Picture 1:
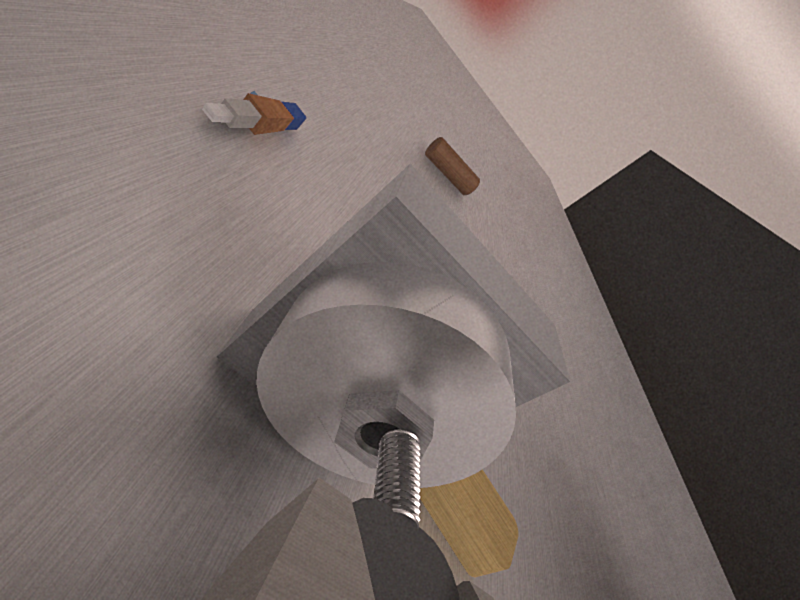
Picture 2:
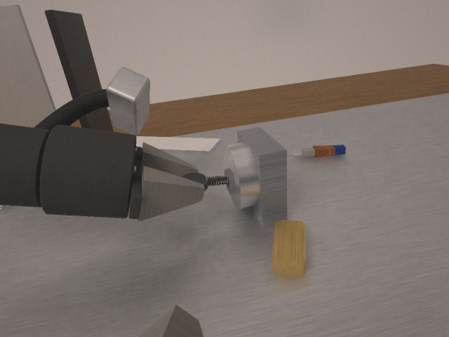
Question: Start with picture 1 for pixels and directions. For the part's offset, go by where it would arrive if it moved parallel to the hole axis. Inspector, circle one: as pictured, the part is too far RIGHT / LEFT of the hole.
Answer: Right

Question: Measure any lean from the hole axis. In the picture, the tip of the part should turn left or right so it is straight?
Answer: right

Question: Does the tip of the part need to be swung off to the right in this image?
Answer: Yes.

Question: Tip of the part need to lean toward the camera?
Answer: Yes

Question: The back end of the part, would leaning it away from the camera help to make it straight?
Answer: Yes

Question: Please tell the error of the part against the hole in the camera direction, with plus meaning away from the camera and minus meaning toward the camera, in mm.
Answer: -1 mm

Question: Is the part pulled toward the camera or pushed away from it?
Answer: pulled

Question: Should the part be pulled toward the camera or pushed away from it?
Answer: pushed
